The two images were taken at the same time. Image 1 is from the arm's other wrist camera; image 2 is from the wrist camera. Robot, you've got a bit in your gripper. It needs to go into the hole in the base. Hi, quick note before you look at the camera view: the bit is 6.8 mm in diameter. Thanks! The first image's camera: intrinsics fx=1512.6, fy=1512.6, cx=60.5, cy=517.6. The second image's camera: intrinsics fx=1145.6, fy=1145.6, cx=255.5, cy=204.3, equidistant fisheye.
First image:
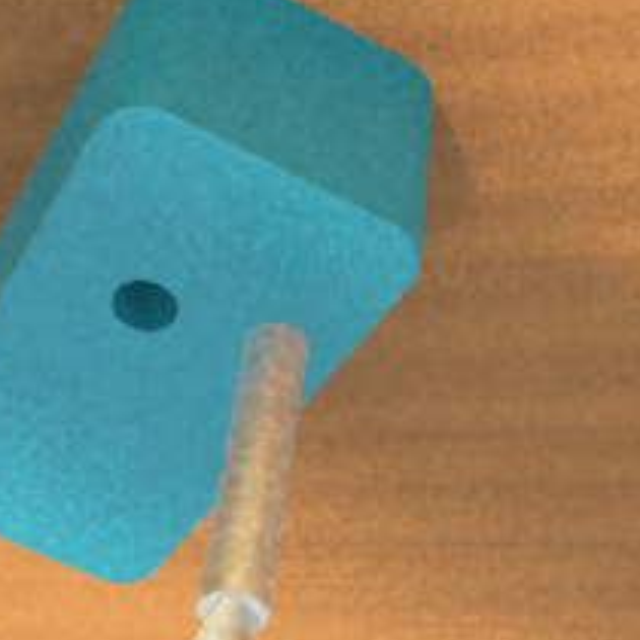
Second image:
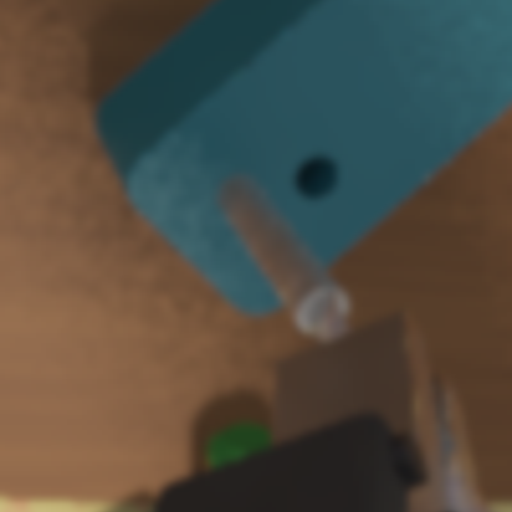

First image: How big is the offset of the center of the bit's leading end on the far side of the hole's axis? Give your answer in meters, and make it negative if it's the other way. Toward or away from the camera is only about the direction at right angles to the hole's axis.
-0.0061

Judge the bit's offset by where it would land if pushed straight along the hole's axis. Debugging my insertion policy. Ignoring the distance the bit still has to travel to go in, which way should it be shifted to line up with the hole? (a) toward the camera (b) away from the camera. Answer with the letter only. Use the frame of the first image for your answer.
b

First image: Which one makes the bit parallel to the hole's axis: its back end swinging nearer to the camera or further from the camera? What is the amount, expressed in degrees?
0°

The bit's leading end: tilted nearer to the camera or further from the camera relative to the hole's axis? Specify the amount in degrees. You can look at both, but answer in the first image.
0°

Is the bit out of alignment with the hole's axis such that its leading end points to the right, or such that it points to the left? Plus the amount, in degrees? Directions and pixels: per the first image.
Right, 1°
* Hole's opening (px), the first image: (144, 306)
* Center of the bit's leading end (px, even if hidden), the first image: (277, 341)
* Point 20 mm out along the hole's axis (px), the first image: (115, 431)
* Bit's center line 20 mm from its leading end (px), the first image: (254, 477)
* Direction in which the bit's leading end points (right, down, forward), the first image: [0.20, -0.76, 0.62]
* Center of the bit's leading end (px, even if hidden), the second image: (237, 193)
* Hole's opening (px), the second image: (316, 177)
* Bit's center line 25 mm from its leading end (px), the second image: (291, 267)
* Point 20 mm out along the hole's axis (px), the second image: (362, 228)
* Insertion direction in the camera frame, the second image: [-0.30, -0.40, 0.86]
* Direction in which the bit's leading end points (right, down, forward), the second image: [-0.31, -0.41, 0.86]
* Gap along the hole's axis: 0.0082 m
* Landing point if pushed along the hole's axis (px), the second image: (222, 172)
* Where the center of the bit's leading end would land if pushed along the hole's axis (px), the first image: (284, 291)

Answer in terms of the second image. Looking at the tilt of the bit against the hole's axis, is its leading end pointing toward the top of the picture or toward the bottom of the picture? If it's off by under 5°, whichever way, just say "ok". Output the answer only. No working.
ok
